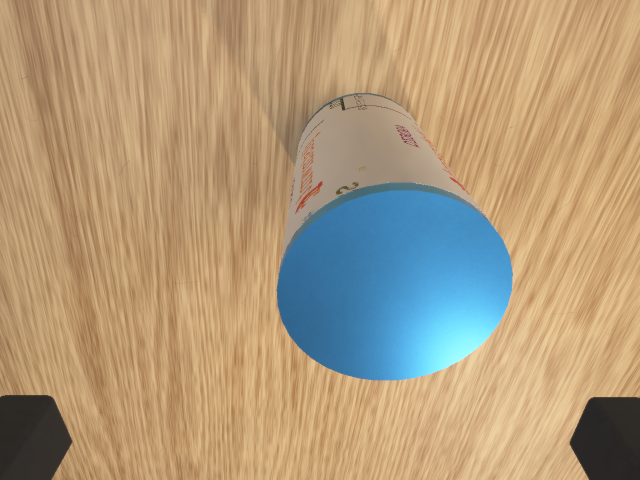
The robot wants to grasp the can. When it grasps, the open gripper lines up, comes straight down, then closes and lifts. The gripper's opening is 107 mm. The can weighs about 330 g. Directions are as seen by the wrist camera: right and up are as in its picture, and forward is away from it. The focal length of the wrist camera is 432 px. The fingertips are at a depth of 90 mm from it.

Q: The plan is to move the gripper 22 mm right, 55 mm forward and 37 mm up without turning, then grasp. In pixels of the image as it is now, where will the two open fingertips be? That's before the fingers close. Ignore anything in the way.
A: (226, 241) and (545, 242)

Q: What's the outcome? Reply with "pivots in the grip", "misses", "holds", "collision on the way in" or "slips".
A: holds
